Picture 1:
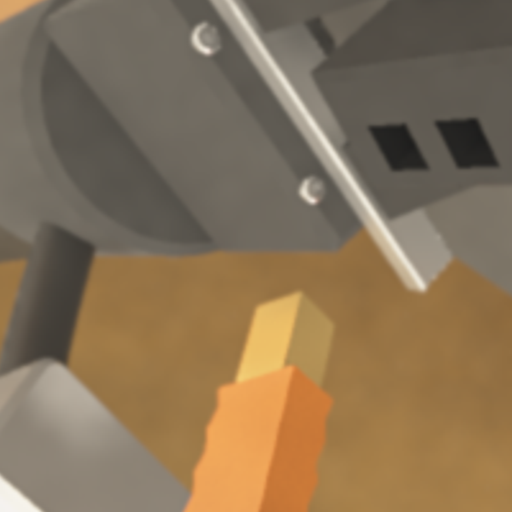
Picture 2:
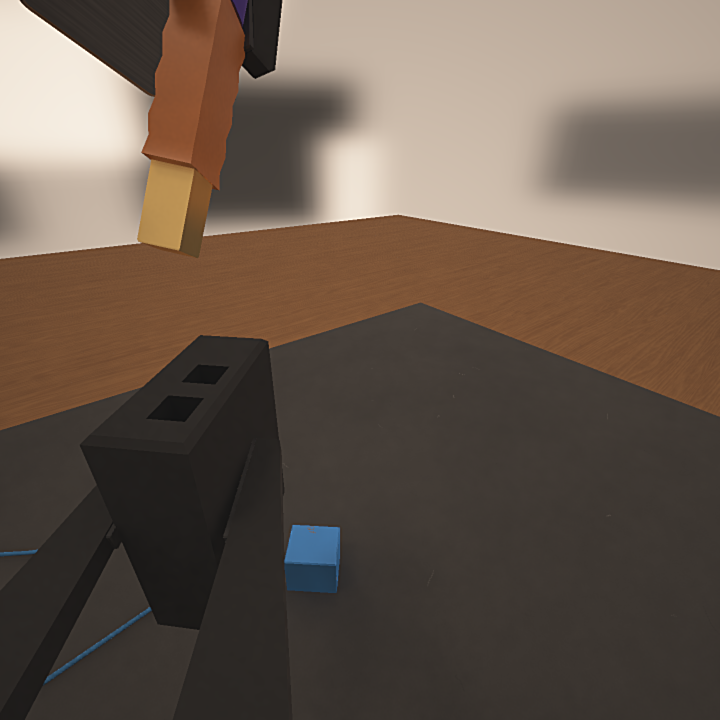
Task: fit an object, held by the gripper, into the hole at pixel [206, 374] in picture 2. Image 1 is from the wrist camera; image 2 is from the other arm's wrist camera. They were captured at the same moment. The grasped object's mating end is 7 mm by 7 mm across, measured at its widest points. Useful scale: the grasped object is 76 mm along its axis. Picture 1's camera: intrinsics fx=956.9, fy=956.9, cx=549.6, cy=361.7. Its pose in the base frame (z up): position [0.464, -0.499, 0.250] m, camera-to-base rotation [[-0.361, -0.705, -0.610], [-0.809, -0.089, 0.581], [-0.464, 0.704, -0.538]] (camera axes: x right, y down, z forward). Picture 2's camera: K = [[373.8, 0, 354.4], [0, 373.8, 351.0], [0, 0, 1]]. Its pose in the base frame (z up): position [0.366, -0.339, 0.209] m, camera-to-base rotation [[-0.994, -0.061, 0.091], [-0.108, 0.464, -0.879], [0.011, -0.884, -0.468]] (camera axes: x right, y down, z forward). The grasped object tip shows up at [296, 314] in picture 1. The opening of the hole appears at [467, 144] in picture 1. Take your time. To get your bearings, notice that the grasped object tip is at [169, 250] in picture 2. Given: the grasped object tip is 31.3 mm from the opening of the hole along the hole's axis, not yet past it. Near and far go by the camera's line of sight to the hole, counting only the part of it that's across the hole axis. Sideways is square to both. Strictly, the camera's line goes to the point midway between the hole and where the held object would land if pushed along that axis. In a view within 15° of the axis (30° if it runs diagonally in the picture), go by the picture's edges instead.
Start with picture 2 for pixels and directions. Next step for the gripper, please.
Swing the object's back end 21° left and 17° towards the camera, pivoting on its tip. Move the object 1.9 mm right and 11.3 mm away from the camera. Then guide it straight in.
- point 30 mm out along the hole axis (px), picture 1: [341, 286]
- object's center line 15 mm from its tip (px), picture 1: [273, 407]
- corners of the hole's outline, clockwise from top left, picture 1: [433, 121], [477, 117], [500, 167], [457, 168]
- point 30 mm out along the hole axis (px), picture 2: [179, 244]
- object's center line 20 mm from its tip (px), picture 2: [191, 130]
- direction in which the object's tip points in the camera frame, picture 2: [-0.22, 0.97, 0.07]
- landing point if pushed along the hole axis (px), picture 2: [202, 401]
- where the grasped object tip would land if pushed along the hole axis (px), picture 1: [424, 171]

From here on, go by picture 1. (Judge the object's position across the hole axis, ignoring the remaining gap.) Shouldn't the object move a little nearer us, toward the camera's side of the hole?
Yes

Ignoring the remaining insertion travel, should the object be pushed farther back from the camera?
No.
